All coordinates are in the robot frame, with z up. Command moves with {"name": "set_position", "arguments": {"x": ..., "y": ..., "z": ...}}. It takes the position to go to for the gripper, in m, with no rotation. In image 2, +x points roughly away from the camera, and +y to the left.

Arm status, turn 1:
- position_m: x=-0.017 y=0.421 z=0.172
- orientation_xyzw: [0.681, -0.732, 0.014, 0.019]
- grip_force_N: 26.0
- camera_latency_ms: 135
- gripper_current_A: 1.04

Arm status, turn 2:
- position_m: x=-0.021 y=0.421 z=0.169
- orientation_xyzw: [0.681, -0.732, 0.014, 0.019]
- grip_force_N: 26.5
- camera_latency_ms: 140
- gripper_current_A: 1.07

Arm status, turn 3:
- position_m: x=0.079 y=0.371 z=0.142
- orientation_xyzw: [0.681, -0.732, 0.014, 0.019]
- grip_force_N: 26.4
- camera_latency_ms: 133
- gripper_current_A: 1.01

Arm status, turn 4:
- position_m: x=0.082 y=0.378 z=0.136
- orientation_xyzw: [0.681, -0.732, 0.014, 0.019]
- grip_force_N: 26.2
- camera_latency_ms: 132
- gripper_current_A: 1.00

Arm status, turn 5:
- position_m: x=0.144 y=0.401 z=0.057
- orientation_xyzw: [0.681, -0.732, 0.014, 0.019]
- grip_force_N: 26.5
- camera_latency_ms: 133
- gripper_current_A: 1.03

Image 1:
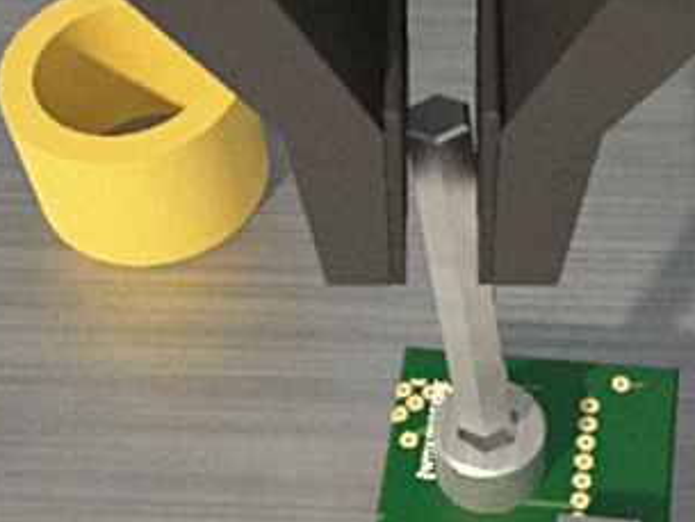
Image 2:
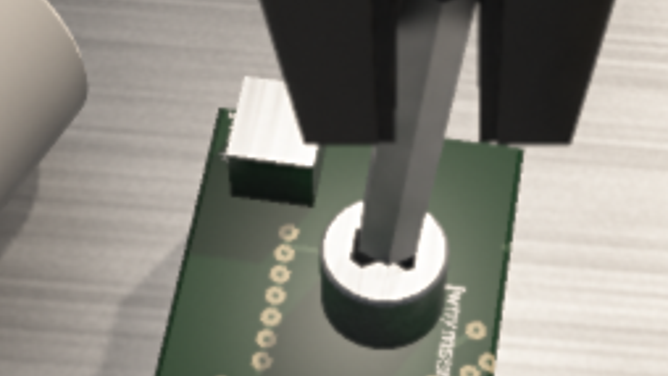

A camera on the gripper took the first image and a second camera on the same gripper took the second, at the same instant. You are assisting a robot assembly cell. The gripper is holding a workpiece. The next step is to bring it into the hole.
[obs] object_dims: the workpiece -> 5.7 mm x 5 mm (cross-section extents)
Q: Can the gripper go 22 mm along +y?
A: {"name": "set_position", "arguments": {"x": 0.144, "y": 0.423, "z": 0.057}}
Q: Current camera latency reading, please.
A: 133 ms
